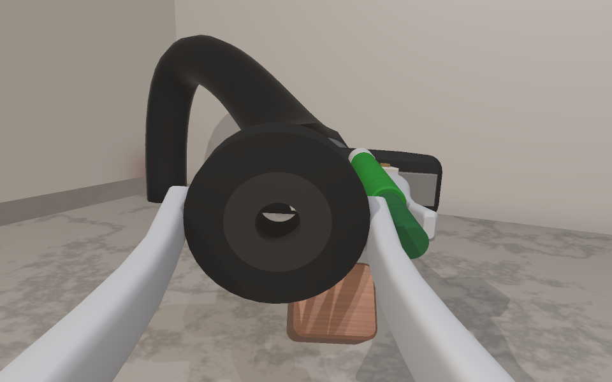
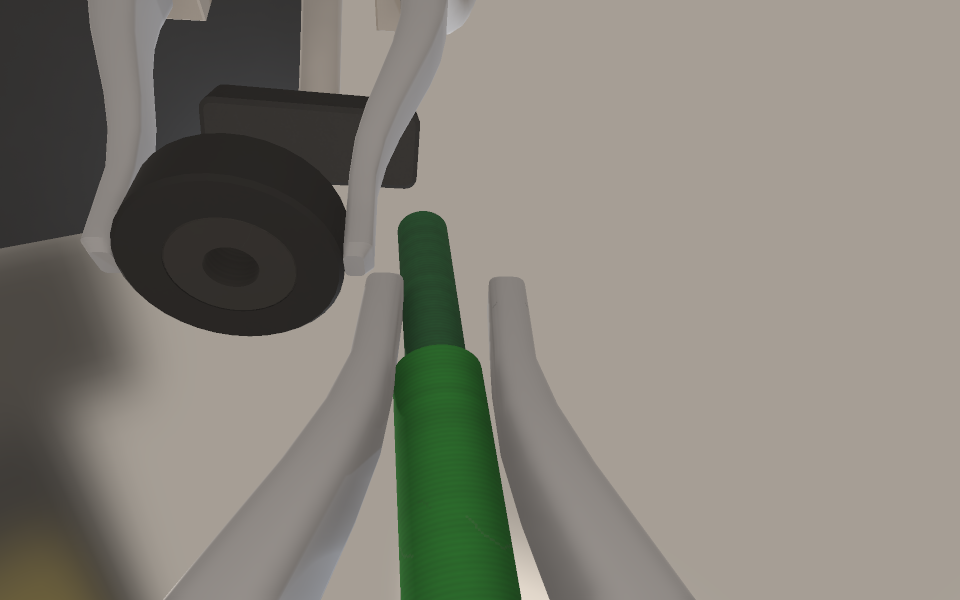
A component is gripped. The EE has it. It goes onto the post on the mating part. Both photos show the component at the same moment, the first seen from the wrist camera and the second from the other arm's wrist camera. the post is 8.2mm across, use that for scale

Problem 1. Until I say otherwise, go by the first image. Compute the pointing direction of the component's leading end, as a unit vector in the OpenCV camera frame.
[-0.06, -0.32, 0.95]
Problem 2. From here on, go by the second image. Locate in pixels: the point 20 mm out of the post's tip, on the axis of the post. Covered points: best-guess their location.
[415, 167]
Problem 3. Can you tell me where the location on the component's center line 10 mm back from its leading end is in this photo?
[242, 229]
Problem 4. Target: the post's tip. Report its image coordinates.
[422, 231]
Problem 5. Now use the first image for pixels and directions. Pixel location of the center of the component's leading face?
[279, 203]
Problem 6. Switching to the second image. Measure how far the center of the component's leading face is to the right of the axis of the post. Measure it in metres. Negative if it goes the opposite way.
-0.0305
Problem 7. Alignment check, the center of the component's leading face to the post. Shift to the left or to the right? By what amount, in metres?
right, 0.0305 m
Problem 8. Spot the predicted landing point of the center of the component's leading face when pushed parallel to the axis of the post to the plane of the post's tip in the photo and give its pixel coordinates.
[229, 274]
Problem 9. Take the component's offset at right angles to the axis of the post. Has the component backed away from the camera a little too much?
Yes
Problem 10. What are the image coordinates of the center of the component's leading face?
[231, 267]
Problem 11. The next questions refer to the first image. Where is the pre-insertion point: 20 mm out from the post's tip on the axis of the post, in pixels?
[437, 284]
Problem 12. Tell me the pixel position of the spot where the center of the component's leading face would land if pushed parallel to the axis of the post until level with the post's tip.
[279, 201]
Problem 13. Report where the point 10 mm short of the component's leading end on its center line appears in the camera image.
[278, 220]
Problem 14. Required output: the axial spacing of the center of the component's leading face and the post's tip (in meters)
0.0017 m
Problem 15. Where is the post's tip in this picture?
[411, 243]
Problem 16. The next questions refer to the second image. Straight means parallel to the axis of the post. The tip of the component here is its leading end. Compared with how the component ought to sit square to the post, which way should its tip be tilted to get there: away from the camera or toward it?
Toward it
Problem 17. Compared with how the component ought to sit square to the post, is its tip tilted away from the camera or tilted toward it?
Away from the camera
